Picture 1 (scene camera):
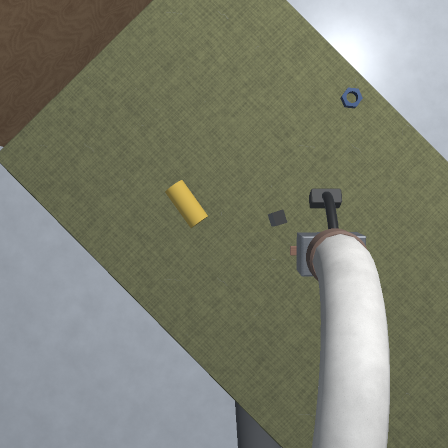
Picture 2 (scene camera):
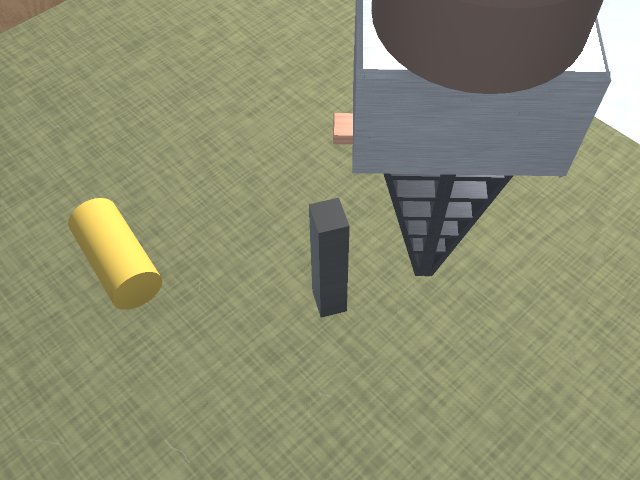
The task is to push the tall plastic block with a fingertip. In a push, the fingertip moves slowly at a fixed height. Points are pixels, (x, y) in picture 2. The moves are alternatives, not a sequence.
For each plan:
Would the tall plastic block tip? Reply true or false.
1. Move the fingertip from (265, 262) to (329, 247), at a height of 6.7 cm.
true
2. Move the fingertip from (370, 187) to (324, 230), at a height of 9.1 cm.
true
